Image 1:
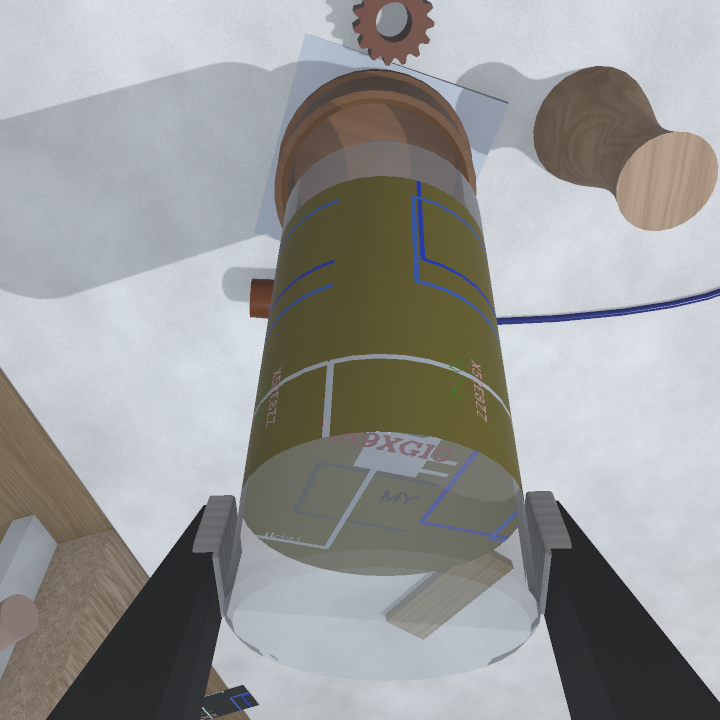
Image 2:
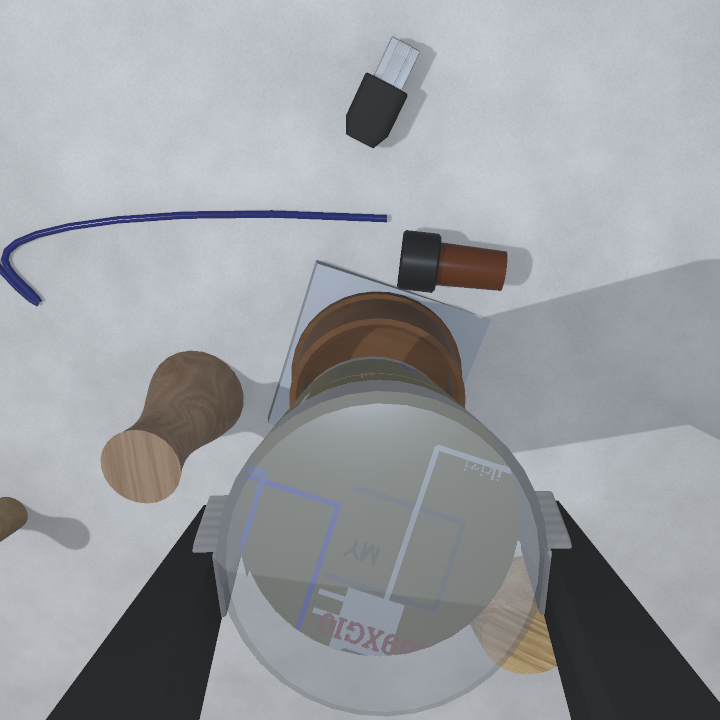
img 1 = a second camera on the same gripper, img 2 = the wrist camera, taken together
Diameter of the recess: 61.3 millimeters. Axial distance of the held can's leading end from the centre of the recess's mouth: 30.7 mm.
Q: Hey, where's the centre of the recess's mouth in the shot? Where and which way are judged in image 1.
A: (375, 196)
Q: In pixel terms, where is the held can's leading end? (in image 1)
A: (381, 225)
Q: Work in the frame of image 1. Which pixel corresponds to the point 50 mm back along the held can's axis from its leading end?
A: (381, 343)
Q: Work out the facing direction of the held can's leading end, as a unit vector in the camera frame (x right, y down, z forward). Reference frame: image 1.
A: [0.03, -0.74, 0.67]
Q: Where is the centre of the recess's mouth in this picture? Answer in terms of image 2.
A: (377, 402)
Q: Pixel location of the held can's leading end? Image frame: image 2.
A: (372, 439)
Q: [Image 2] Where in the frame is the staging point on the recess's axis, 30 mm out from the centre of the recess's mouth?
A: (378, 437)
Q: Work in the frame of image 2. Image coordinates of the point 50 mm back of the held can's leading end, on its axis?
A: (374, 469)
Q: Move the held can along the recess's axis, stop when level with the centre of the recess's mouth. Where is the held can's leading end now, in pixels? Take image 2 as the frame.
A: (372, 404)
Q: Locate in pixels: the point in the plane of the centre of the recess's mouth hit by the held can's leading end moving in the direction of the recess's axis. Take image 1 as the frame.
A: (380, 194)
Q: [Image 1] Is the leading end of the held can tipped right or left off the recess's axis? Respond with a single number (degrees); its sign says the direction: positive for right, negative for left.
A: 1
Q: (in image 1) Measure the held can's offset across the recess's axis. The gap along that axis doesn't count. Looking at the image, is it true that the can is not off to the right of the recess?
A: No
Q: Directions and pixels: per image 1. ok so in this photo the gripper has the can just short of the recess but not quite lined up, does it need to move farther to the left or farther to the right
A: farther to the left
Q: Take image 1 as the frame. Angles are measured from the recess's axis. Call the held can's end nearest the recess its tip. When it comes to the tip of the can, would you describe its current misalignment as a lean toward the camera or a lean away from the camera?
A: Toward
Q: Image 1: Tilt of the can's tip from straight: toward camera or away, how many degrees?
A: Toward, 18°
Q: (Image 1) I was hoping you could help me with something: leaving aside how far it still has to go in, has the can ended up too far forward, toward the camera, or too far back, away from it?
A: forward
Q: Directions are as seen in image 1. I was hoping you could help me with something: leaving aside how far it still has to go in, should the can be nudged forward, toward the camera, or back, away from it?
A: back
